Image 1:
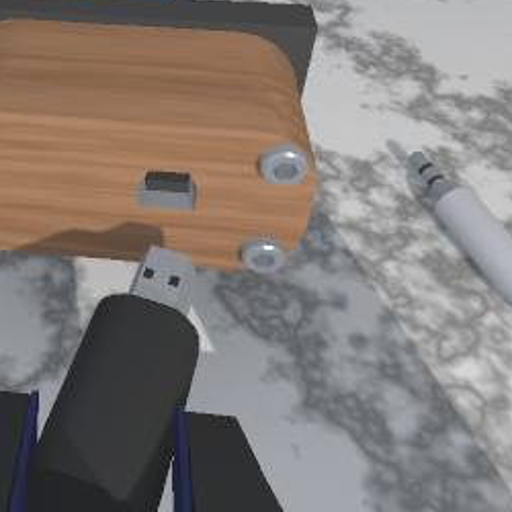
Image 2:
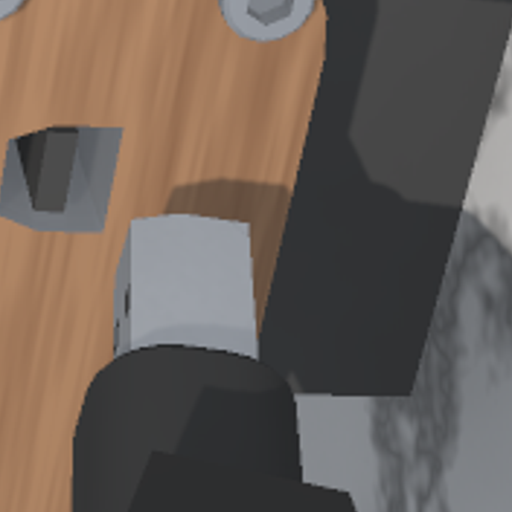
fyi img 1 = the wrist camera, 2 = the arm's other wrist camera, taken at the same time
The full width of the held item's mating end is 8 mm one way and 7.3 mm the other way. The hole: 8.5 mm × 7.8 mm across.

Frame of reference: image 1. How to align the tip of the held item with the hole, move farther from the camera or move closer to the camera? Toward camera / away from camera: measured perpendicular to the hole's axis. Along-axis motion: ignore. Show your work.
Image 1: leading end at (168, 268), hole at (167, 190)
Image 2: leading end at (178, 253), hole at (58, 179)
Let g be the gap along the axis, d the offset away from image 1's camera, and s the offset to the right in image 1
s ≈ 0.0 mm
In image 1 it looks 10.9 mm out along the axis: 0.74 g + 0.67 d = 10.9
In image 2 it looks 6.1 mm across the axis (right is positive): 0.95 d + 0.31 s = 6.1
Solving: g = 8.9 mm, d = 6.4 mm
Answer: Closer
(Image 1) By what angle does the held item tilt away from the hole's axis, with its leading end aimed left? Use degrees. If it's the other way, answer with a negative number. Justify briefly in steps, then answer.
Leading end at (168, 268)
30 mm back along its center line: (103, 456)
If it were straight, that would be at (171, 498)
The difference has a component of 66.8 px left
At about 9.2 px/mm, that's 66.8 / 9.2 = 7.3 mm
Its back end leans asin(7.3 / 30) = 14° that way, so its leading end points right
Answer: -14
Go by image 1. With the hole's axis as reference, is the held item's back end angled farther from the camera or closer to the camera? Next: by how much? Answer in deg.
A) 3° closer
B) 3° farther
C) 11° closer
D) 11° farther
C
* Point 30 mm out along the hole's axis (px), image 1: (169, 388)
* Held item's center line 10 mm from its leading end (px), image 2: (181, 387)
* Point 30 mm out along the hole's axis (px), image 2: (153, 507)
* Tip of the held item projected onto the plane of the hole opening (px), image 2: (148, 175)
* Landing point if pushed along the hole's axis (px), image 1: (168, 219)
